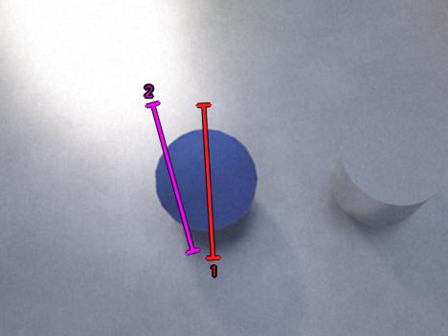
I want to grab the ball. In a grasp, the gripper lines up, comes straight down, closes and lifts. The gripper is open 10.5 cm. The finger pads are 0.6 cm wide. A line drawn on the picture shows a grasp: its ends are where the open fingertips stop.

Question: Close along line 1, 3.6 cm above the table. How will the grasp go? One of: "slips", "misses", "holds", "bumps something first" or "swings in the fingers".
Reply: holds
